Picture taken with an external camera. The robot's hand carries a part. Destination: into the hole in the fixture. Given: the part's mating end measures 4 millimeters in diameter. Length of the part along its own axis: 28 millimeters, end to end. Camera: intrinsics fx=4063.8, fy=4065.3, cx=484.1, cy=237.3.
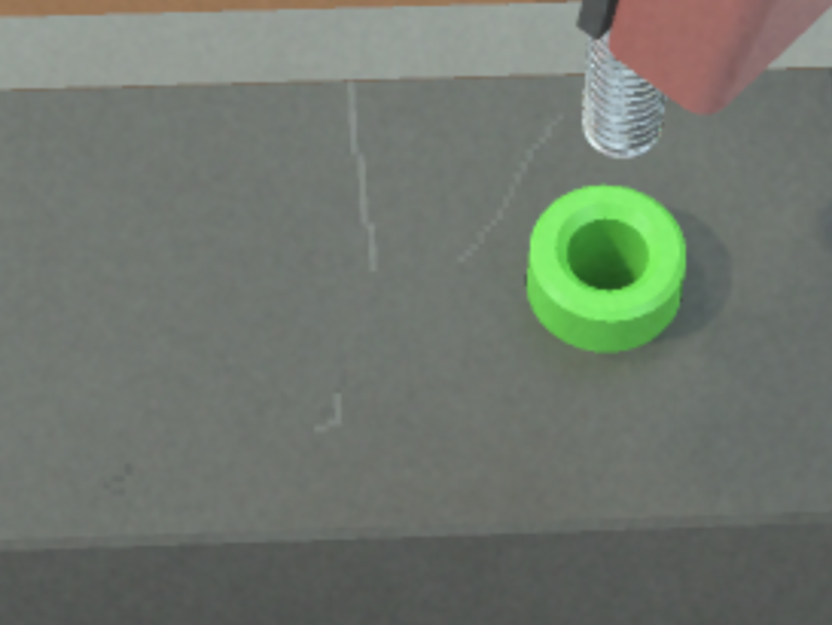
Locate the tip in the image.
(622, 125)

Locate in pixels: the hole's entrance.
(608, 248)

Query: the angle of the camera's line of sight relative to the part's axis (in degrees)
29

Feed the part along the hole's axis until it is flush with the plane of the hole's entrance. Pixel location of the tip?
(606, 248)
